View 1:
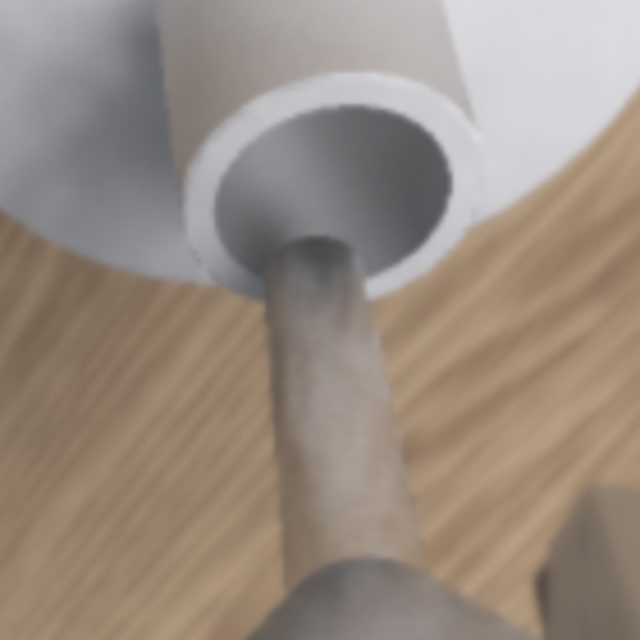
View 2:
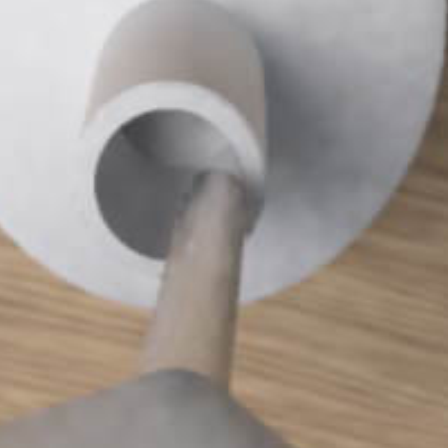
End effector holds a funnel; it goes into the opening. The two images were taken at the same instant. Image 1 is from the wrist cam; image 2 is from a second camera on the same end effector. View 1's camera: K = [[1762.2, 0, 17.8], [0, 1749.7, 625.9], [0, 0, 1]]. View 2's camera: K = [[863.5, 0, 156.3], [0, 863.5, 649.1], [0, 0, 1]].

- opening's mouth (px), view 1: [332, 201]
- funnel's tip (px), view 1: [312, 275]
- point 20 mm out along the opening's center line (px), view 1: [367, 390]
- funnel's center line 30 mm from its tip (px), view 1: [352, 551]
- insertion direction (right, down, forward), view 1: [-0.02, -0.81, 0.59]
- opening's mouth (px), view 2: [169, 190]
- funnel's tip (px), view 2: [215, 200]
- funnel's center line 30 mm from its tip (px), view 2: [185, 372]
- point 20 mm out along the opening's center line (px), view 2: [159, 286]
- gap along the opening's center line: 2.3 mm
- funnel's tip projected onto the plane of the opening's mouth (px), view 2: [215, 190]
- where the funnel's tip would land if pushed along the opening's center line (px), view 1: [308, 255]
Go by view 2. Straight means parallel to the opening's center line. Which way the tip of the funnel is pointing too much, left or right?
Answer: It points too much to the right.
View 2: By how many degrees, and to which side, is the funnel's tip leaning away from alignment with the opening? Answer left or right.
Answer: 4.3 degrees, right
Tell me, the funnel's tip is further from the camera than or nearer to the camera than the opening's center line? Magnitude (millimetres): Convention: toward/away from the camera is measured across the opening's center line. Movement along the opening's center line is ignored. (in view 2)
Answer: nearer, 0.3 mm
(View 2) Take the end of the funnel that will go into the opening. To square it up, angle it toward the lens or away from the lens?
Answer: Away from the lens
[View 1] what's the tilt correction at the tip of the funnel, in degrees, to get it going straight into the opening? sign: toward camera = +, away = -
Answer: +5.5°
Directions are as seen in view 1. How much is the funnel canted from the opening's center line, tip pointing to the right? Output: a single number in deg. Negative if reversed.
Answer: 1.0
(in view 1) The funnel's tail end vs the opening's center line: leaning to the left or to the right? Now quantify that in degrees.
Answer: left, 1.0°
